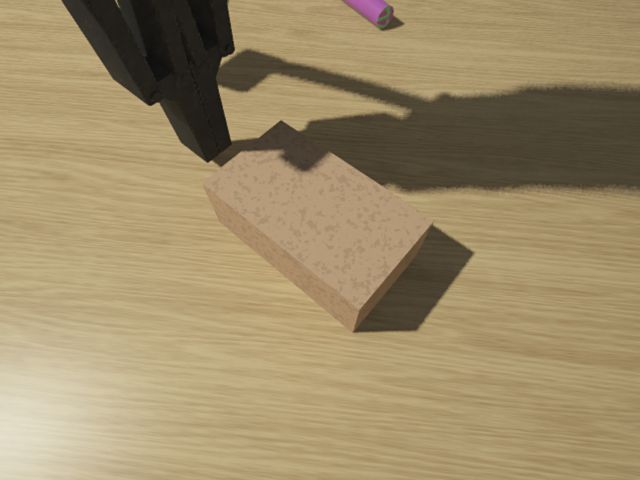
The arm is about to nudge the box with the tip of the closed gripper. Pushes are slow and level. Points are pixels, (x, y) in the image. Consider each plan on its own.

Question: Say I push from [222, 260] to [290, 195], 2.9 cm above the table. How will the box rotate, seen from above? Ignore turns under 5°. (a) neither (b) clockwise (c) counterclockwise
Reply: b

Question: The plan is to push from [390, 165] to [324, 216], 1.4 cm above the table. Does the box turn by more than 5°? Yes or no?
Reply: No

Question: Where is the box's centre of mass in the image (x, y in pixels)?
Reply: [315, 221]

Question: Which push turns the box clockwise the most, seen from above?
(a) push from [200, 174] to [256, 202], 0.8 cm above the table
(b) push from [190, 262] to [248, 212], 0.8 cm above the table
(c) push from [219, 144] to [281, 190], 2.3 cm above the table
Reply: (b)

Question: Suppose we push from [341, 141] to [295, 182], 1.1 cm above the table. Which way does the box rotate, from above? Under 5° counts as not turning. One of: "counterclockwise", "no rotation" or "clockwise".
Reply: counterclockwise

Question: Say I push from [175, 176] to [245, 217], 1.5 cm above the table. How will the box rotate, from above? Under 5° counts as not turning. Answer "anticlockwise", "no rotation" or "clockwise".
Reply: anticlockwise

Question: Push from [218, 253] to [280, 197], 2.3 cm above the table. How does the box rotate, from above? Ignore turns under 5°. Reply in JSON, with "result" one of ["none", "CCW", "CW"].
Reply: {"result": "CW"}
